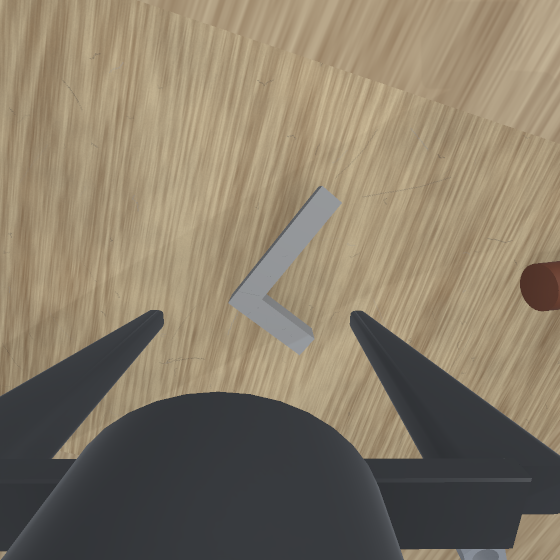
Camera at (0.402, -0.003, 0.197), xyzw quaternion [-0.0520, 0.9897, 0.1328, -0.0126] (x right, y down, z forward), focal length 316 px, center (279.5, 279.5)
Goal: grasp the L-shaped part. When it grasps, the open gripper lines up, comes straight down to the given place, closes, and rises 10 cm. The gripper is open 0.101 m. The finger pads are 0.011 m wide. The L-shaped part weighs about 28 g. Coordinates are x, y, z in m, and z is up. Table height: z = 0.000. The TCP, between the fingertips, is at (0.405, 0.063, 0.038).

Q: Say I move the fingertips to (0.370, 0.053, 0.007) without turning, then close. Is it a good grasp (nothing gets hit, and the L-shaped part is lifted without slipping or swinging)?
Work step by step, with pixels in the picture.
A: Open fingertips: (237, 289) and (397, 290)
Their height above the table: 0.007 m
Way in: a finger hits the L-shaped part at (233, 300).
Answer: No

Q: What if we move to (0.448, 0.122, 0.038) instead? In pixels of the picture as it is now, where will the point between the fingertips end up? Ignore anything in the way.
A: (175, 404)

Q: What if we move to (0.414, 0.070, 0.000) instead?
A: (247, 305)

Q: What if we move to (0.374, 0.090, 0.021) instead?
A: (305, 353)
